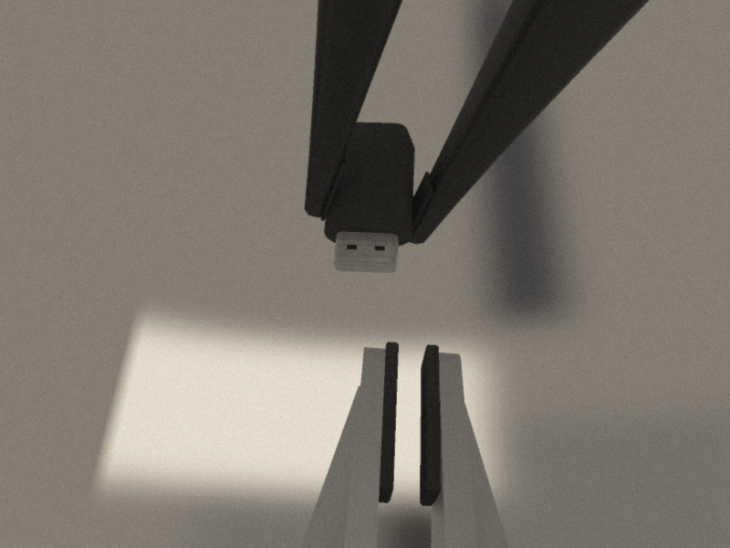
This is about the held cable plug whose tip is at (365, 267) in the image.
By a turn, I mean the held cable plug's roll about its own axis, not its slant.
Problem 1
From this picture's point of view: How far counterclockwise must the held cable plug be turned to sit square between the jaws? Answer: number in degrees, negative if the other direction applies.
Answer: -22

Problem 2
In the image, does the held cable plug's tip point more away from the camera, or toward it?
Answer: Toward

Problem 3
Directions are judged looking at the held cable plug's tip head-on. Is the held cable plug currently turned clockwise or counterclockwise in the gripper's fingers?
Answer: Counterclockwise
